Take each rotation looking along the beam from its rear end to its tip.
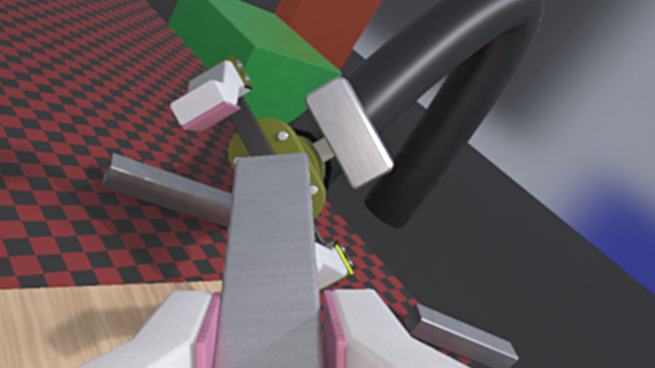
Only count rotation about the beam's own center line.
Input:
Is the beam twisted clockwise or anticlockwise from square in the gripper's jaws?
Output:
anticlockwise
